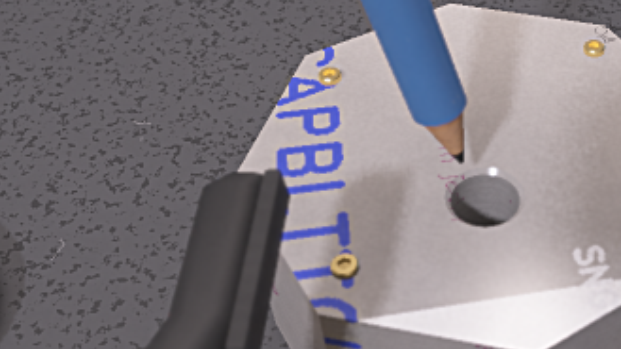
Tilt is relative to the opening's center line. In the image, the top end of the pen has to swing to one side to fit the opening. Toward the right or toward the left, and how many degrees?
Toward the right, 15°
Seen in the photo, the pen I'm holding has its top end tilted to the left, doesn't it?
Yes
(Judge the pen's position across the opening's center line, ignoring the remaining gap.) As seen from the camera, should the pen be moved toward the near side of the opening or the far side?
near
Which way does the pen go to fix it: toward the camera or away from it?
Toward the camera, 2.4 mm.
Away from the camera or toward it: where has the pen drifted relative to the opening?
Away from it
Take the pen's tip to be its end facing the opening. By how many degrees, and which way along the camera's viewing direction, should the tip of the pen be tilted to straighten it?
3° away from the camera
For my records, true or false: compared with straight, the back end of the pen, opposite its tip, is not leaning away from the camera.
False
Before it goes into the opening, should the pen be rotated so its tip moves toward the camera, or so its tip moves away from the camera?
It should be rotated so its tip moves away from the camera.
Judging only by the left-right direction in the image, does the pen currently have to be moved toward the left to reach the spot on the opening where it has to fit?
No
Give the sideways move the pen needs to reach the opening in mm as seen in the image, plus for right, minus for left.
+3.6 mm
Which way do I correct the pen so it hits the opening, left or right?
right
